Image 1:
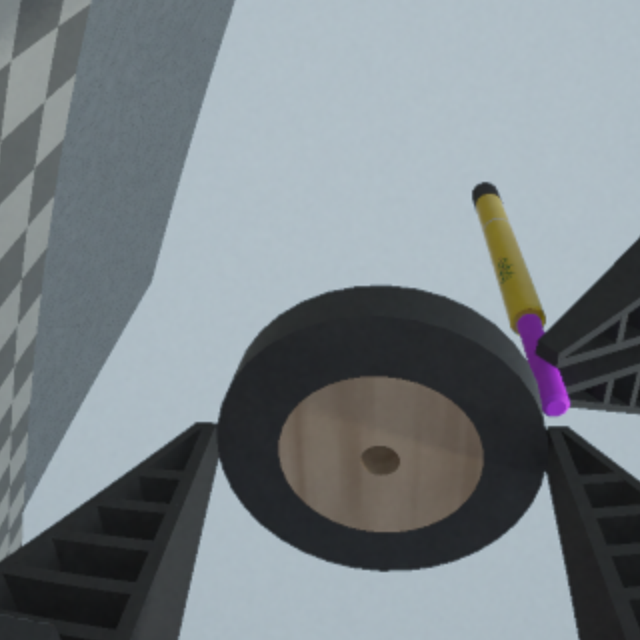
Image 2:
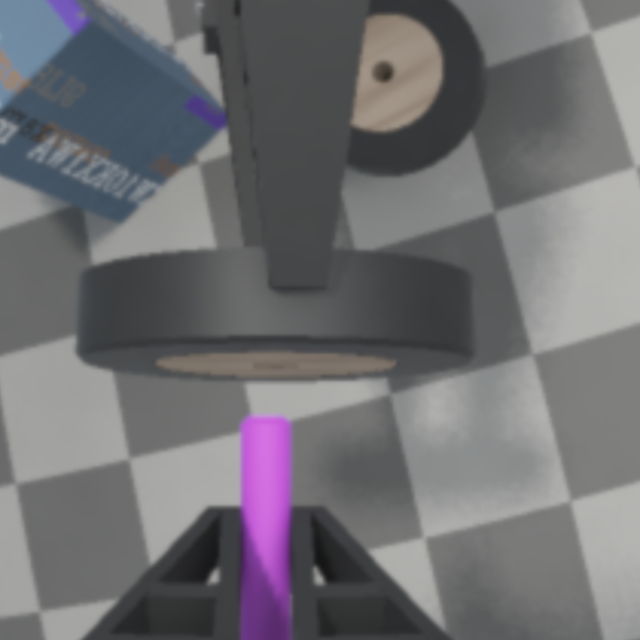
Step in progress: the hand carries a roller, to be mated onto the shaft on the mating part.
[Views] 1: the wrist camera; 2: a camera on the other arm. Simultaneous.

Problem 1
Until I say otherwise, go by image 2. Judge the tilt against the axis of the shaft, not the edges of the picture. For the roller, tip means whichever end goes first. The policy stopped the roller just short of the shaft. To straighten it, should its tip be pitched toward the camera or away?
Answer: Its tip should be pitched away from the camera.
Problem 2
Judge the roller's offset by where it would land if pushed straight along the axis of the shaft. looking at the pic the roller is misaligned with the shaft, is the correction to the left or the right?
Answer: to the left
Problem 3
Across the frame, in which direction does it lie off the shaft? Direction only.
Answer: right
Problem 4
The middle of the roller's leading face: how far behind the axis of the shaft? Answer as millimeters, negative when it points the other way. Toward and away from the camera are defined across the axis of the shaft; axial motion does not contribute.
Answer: 33
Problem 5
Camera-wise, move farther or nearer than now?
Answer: Nearer
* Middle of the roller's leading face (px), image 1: (384, 421)
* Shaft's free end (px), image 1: (556, 408)
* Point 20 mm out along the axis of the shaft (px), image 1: (577, 476)
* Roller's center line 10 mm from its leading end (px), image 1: (380, 455)
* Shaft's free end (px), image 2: (266, 415)
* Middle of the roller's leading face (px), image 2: (275, 365)
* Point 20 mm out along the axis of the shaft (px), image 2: (266, 238)
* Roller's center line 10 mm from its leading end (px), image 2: (276, 295)
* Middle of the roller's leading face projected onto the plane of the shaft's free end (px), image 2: (275, 413)
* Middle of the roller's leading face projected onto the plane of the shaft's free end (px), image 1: (385, 399)
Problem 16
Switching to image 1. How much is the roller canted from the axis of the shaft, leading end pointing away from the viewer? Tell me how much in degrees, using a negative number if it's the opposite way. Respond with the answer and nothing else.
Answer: 1.2
